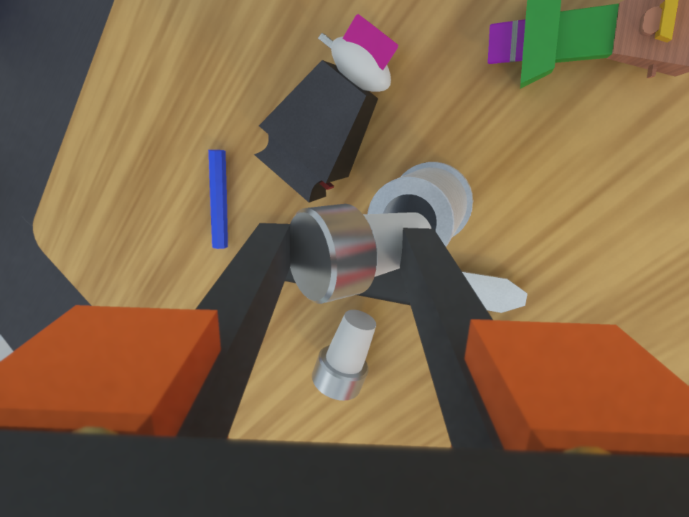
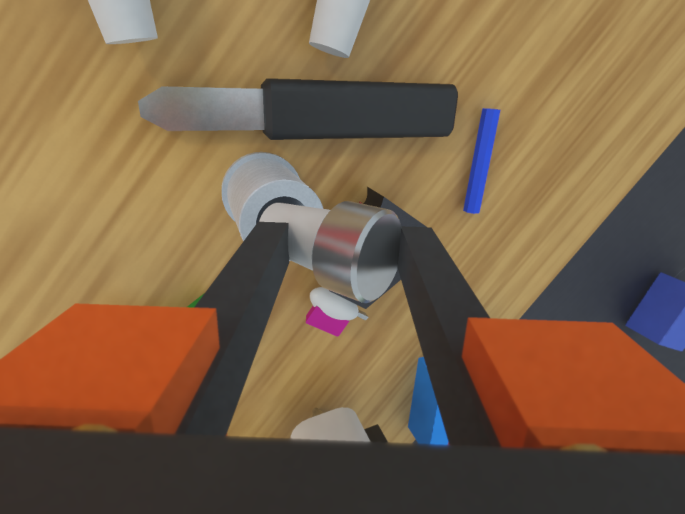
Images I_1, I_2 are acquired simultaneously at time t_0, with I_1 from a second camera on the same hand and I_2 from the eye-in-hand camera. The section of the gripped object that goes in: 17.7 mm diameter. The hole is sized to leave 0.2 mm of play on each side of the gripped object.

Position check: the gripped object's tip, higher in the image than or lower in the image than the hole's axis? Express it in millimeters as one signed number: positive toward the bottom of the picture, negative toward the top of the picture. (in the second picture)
-2.4
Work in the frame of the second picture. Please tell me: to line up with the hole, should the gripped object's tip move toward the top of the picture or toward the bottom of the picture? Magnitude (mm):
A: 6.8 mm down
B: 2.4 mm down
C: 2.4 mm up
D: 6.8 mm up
B
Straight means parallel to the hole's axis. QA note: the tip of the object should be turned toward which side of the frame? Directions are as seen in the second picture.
Right
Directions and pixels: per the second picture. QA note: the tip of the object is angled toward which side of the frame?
Left
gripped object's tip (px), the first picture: x=415, y=237
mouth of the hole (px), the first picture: x=408, y=221
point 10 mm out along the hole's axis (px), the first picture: x=400, y=228
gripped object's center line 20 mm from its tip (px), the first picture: x=362, y=246
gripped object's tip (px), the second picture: x=275, y=226
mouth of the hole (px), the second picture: x=283, y=222
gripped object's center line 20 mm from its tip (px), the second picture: x=327, y=242
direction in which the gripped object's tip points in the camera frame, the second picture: [-0.80, -0.25, 0.54]
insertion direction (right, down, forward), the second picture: [-0.34, -0.39, 0.86]
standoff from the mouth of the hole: 9.3 mm
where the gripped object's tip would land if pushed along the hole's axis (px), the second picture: x=270, y=217
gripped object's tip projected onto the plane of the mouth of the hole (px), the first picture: x=421, y=230
